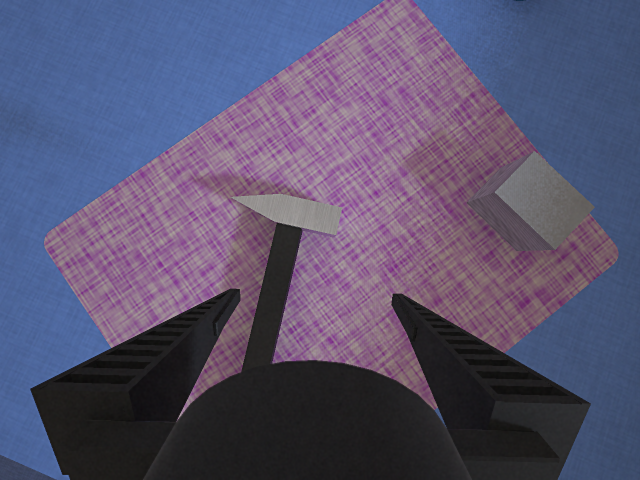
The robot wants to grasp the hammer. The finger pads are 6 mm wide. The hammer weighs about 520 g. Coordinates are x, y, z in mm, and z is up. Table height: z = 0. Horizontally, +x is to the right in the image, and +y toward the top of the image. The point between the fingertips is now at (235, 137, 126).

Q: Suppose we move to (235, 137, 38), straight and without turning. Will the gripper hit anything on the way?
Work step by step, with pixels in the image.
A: Path of the gripper's tip: (316, 296) to (316, 279)
Height above the table: 126 mm to 38 mm
Nothing is in the way.
Answer: No.
